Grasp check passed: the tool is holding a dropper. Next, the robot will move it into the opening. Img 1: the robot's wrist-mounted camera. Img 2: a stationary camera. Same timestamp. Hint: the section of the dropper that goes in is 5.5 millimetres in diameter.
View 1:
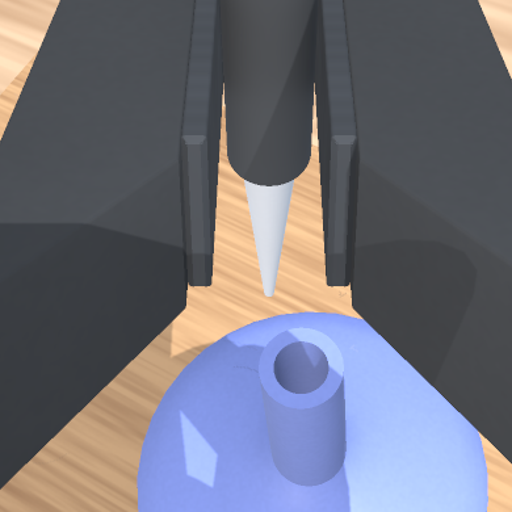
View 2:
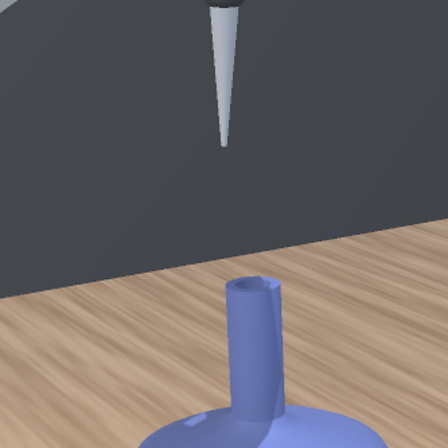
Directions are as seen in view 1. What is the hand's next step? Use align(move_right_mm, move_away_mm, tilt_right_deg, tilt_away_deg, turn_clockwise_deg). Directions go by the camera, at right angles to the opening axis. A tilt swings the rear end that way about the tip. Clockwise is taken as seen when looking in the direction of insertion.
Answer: align(2.9, 4.2, -3, 1, 0)

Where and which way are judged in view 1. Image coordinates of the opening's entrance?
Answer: [301, 367]

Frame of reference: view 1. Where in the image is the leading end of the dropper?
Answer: [269, 292]

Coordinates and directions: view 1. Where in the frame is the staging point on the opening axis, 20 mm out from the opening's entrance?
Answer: [294, 296]

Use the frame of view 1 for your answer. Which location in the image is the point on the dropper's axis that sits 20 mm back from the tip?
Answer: [269, 197]

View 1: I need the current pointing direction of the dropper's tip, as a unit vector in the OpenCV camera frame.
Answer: [0.00, 0.66, 0.75]

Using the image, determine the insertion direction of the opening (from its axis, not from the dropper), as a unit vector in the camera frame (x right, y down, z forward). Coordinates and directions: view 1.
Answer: [0.06, 0.66, 0.75]

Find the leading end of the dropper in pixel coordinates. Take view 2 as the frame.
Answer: [224, 145]

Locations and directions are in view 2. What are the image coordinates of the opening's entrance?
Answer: [252, 283]

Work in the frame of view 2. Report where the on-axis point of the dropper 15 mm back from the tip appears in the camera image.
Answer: [224, 70]

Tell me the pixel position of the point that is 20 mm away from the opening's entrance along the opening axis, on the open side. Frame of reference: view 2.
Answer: [249, 189]

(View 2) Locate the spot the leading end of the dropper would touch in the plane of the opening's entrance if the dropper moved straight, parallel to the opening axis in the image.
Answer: [230, 287]

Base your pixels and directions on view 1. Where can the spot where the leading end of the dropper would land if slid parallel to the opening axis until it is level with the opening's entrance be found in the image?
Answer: [282, 399]

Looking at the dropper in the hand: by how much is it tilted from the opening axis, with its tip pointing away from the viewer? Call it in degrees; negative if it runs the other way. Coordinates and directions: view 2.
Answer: 2

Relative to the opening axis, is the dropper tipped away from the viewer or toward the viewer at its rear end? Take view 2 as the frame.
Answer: Toward

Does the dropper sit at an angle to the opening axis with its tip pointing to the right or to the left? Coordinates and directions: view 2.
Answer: Left

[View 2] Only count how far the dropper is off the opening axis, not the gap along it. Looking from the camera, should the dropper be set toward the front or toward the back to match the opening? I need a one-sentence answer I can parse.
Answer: It should be set toward the back.
